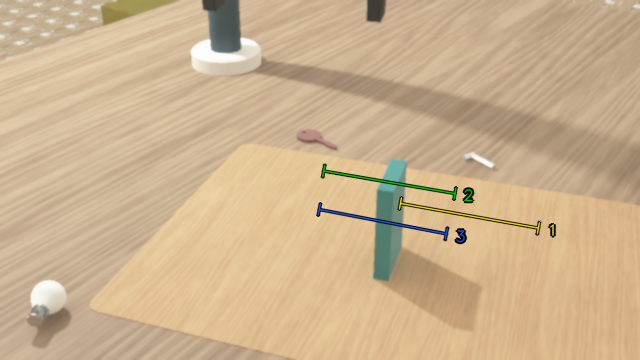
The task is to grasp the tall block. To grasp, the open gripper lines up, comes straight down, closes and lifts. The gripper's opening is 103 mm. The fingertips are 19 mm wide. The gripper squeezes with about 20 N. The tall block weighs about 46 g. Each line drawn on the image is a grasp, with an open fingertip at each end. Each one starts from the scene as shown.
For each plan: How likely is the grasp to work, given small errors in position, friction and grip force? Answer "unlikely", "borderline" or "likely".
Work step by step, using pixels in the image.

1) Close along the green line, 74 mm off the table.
Open fingertips: [323, 171] and [454, 193]
Way in: clear.
The fingers overlap it by 6 mm from their tips.
Width at the pads: 13 mm
Once gripped, the pads press on it head-on.
Weight: about 46 g
Center of mass: [390, 219], 1 mm horizontally from the middle of where it's gripped
The pads can hold that.
Answer: likely

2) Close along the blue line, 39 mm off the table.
Open fingertips: [319, 209] and [446, 233]
Way in: clear.
The fingers overlap it by 41 mm from their tips.
Width at the pads: 14 mm
Once gripped, the pads press on it head-on.
Weight: about 46 g
Center of mass: [390, 219], 3 mm horizontally from the middle of where it's gripped
The pads can hold that.
Answer: likely
